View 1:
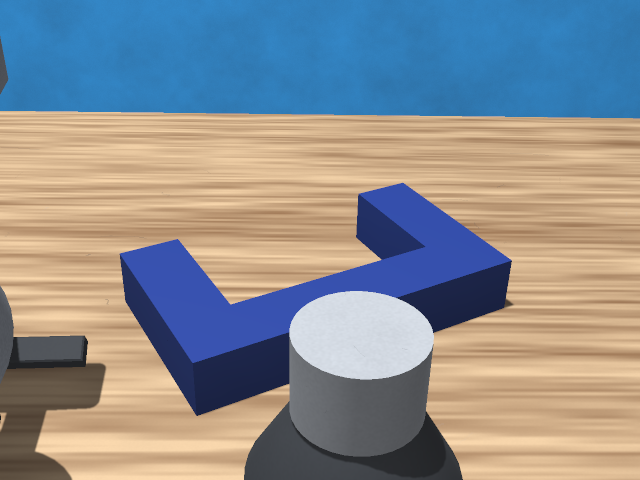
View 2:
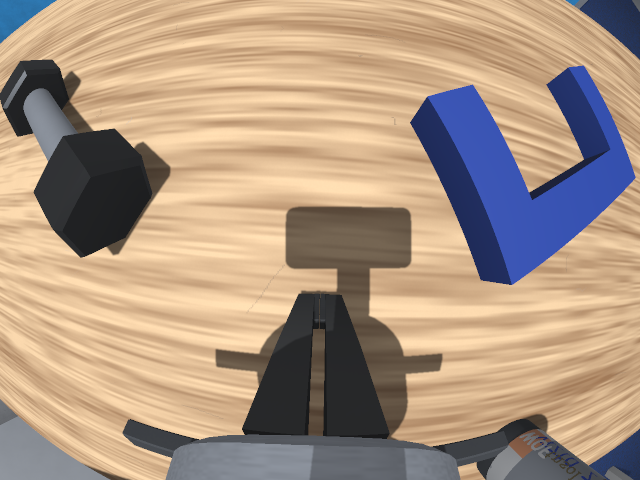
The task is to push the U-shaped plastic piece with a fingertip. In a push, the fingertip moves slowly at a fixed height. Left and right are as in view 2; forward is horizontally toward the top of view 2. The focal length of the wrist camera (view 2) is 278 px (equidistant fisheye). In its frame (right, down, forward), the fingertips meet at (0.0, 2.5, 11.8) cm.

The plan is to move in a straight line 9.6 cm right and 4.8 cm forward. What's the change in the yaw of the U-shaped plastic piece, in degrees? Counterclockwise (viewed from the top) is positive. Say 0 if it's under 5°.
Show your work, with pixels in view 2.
The push goes from (320, 297) to (506, 194).
In view 2, it goes mostly right.
The center of mass is at (561, 167). Projected to the push's height, it's at (552, 170).
The push's line passes through the center of mass.
Pushing right, through the center of mass, slides it with almost no turn.
Answer: 0

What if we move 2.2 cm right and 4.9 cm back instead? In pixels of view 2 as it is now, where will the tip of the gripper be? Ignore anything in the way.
(365, 397)

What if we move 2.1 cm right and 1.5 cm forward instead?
(367, 263)

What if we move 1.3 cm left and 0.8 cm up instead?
(287, 300)

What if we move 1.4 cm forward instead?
(320, 265)

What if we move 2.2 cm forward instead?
(320, 246)
